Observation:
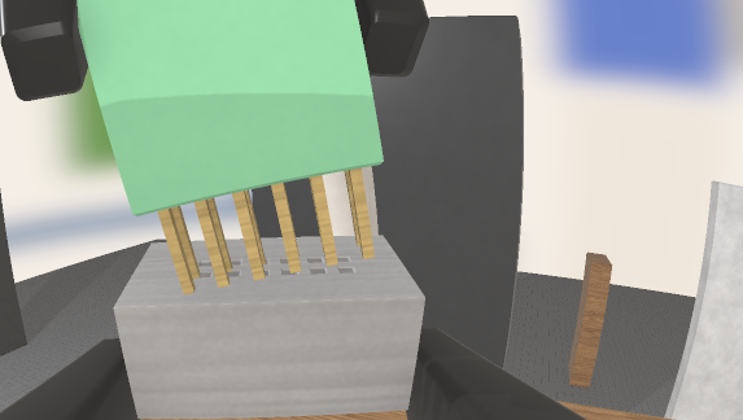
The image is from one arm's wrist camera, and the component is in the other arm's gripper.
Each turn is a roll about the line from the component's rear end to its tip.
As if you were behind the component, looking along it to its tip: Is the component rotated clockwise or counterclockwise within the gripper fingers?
clockwise
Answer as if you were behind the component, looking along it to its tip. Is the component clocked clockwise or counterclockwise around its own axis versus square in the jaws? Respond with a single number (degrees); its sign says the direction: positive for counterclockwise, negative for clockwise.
-13
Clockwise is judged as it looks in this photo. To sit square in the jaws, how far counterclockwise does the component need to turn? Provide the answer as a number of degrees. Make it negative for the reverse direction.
13
